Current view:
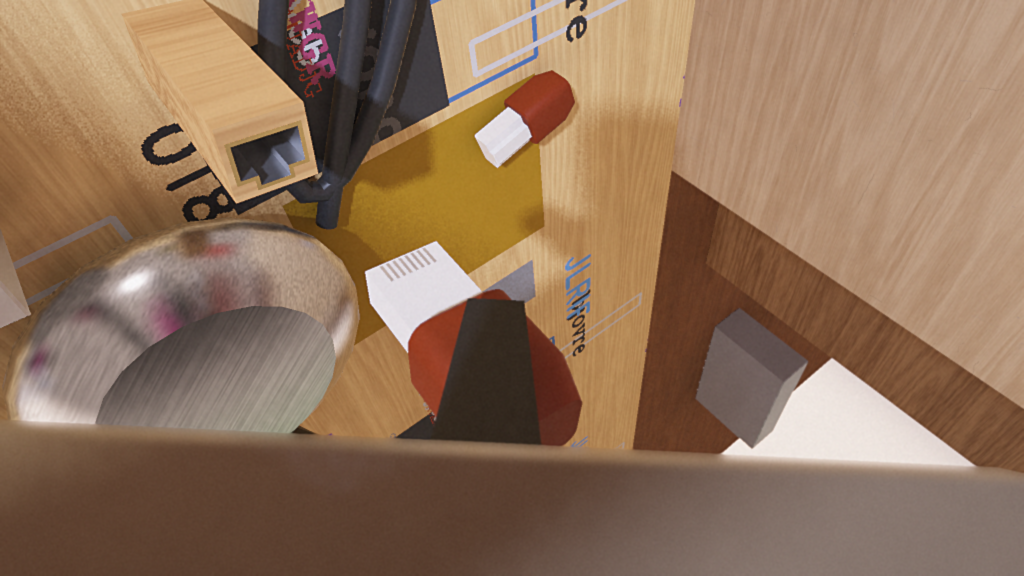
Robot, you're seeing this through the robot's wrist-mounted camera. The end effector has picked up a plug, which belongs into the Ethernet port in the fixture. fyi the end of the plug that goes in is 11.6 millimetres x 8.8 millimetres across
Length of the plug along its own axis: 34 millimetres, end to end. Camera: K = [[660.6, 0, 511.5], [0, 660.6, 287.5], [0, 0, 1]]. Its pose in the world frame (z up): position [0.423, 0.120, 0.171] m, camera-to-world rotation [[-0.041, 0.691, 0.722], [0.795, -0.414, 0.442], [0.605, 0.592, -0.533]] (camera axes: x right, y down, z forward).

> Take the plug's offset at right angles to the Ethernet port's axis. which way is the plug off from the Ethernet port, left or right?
right

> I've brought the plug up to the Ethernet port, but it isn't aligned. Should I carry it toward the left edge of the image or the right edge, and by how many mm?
The left edge, 3.8 mm

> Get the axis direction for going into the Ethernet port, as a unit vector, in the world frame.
[0.00, 0.00, -1.00]
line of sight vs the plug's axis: 50 deg
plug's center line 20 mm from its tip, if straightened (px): (480, 358)
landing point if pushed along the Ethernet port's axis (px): (290, 145)
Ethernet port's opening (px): (269, 153)
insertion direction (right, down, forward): [-0.60, -0.59, 0.53]

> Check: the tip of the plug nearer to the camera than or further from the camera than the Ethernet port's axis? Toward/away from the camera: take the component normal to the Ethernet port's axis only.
further

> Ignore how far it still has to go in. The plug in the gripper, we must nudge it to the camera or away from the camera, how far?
To the camera, 1.5 mm.
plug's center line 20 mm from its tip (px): (476, 360)

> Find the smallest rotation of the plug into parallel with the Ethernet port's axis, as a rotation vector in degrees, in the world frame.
[-2, 0, 0]

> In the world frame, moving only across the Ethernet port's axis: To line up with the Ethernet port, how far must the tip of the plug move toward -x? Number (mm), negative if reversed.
-0.1
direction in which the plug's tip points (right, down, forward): [-0.58, -0.61, 0.54]

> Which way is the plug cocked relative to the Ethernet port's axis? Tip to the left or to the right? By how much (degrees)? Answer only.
2 deg right

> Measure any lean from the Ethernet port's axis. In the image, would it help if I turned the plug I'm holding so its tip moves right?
No
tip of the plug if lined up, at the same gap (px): (378, 282)
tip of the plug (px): (402, 271)
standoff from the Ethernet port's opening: 39.0 mm
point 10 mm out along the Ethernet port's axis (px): (293, 182)
